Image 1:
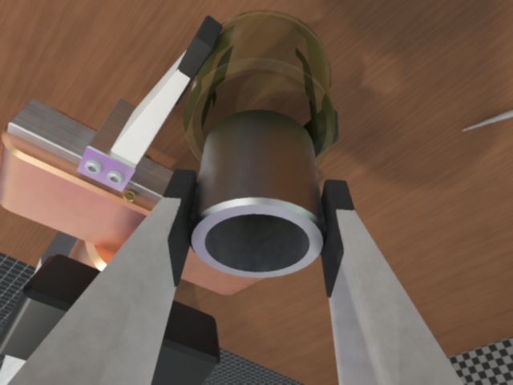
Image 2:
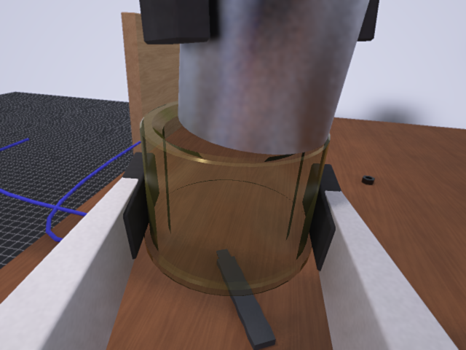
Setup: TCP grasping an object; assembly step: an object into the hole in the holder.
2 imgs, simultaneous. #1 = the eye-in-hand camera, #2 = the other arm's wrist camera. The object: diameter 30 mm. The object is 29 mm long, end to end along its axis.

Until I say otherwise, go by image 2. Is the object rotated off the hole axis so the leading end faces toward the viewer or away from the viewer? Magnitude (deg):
Away, 1 degree
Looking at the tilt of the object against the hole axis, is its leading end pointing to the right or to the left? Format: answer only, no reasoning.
Left
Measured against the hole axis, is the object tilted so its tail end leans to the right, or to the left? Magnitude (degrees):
Right, 4 degrees
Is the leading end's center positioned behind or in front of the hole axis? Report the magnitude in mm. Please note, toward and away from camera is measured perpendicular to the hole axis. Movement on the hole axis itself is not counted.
In front, 4.5 mm
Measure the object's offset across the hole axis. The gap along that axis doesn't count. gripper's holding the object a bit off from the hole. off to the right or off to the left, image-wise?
to the right
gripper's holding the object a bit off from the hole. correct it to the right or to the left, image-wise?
to the left
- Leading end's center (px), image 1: x=258, y=156
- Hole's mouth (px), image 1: x=258, y=133
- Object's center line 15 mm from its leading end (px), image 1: x=258, y=197
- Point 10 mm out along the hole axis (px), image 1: x=256, y=157
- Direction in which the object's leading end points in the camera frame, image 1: [0.02, -0.74, 0.67]
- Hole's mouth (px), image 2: x=235, y=121
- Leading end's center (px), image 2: x=253, y=119
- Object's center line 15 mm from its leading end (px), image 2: x=266, y=40
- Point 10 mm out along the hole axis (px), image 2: x=238, y=74
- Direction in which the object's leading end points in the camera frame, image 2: [-0.12, 0.85, 0.51]
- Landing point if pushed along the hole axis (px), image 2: x=252, y=130
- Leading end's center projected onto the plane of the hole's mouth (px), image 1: x=259, y=151
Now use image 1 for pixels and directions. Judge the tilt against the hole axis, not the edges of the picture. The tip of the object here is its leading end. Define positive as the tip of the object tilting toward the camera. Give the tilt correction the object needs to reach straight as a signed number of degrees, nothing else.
-3
